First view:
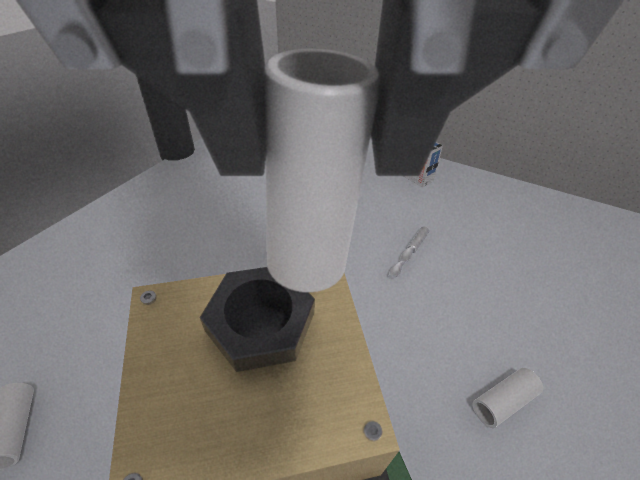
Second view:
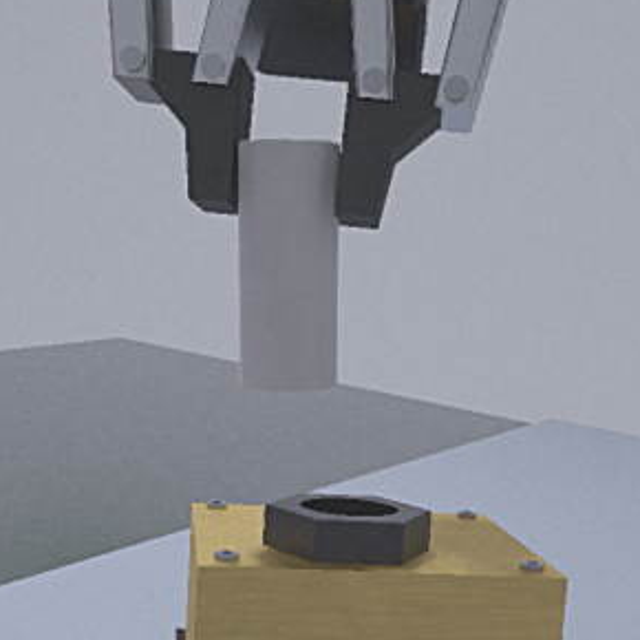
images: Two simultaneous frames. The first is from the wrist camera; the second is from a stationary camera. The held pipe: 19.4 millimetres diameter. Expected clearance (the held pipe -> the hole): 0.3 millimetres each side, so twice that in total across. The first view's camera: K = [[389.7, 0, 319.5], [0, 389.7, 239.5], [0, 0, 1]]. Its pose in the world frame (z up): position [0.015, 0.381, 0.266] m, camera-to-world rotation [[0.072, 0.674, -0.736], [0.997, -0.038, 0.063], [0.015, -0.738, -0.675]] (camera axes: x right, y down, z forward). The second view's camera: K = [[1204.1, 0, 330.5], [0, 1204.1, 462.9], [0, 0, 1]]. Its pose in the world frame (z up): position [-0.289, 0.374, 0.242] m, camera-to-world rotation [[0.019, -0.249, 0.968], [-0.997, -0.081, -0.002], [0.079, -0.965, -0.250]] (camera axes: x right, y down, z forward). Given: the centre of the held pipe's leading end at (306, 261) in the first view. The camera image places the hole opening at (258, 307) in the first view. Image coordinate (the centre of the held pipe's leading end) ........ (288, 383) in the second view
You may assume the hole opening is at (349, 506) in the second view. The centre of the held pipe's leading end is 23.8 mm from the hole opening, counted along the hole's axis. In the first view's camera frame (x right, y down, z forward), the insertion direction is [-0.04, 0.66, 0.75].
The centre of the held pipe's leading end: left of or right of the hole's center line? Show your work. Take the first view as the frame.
Tip at (306, 261), hole at (258, 307)
Gap along the axis ≈ 23.8 mm
Pushed straight in, it lands at (305, 311)
Its miss has a component of 46.5 px right
Scale that way ≈ 3.42 px/mm
Offset = 46.5 / 3.42 = 13.6 mm
Final answer: Right

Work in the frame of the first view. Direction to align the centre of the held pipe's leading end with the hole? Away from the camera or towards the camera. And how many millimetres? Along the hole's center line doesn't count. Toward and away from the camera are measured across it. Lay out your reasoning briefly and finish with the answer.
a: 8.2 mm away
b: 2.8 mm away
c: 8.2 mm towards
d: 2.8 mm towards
The first view: tip at (306, 261), hole at (258, 307)
The second view: tip at (288, 383), hole at (349, 506)
Let g be the gap along the axis, d the offset away from the first view's camera, and s the offset to the right in the first view
s ≈ 13.6 mm
In the first view it looks 9.0 mm out along the axis: 0.53 g + 0.84 d - 0.09 s = 9.0
In the second view it looks 23.7 mm out along the axis: 0.98 g - 0.18 d - 0.01 s = 23.7
Solving: g = 23.8 mm, d = -2.8 mm
Final answer: b

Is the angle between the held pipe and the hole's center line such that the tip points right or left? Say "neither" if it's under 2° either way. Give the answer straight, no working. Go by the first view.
Left

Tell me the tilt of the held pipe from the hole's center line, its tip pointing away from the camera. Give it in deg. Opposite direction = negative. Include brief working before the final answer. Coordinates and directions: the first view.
Tip at (306, 261)
30 mm back along its center line: (315, 155)
If it were straight, that would be at (308, 163)
The difference has a component of 8.7 px away from the camera
At about 3.24 px/mm, that's 8.7 / 3.24 = 2.7 mm
Its back end leans asin(2.7 / 30) = 5° that way, so its tip points towards the camera
Final answer: -5
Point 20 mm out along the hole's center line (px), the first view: (252, 265)
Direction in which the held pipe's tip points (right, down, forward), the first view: [-0.09, 0.73, 0.68]
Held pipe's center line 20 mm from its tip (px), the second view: (288, 282)
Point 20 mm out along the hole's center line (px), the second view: (355, 407)
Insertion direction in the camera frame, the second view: [-0.06, 0.99, 0.14]
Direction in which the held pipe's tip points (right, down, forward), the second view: [-0.01, 0.97, 0.23]
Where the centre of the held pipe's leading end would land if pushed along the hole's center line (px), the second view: (281, 500)

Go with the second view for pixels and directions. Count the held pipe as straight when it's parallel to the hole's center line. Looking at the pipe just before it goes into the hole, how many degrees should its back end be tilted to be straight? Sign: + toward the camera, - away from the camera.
-5°

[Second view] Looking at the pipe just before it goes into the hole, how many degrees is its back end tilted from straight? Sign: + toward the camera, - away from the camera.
+5°
